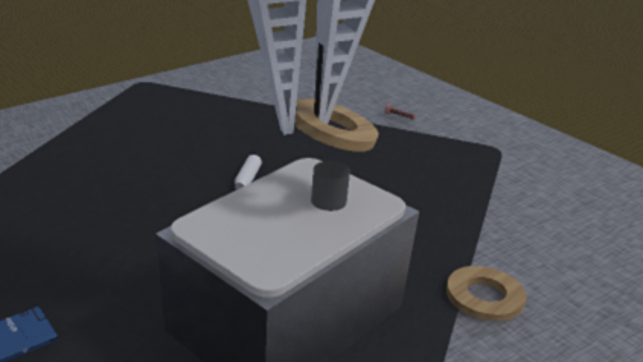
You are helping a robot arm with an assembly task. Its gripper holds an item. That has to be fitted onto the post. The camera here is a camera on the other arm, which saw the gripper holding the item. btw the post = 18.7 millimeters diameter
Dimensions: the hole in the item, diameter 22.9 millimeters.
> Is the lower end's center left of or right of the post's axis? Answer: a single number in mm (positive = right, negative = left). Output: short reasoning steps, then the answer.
Lower end at (331, 129), post at (331, 169)
Gap along the axis ≈ 20.6 mm
Pushed straight on, it lands at (328, 165)
Its miss has a component of 3.5 px left
Scale that way ≈ 1.98 px/mm
Offset = 3.5 / 1.98 = 1.8 mm
Answer: -1.8
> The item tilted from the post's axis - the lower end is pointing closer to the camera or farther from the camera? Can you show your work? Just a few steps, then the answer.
If it were straight, the item would be seen about 64° from end-on
It's seen about 70° from end-on
Its back end leans 70 - 64 = 6° farther from the camera, so its lower end points closer to the camera
Answer: closer
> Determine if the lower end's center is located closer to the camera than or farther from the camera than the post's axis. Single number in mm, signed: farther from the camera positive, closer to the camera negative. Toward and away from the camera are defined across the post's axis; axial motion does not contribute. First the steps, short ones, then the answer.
Lower end at (331, 129), post at (331, 169)
Gap along the axis ≈ 20.6 mm
Pushed straight on, it lands at (328, 165)
Its miss has a component of 3.8 px farther from the camera
Scale that way ≈ 0.96 px/mm
Offset = 3.8 / 0.96 = 4.0 mm
Answer: 4.0
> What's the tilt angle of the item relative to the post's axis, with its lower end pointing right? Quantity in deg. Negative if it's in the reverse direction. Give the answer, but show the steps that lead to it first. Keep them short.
Lower end at (331, 129)
10 mm back along its center line: (339, 110)
If it were straight, that would be at (333, 110)
The difference has a component of 5.9 px right
At about 2.08 px/mm, that's 5.9 / 2.08 = 2.8 mm
Its back end leans asin(2.8 / 10) = 16° that way, so its lower end points left
Answer: -16
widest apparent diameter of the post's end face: 37 px
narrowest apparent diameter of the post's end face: 18 px
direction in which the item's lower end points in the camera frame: [-0.29, 0.80, 0.52]
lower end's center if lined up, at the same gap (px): (335, 132)
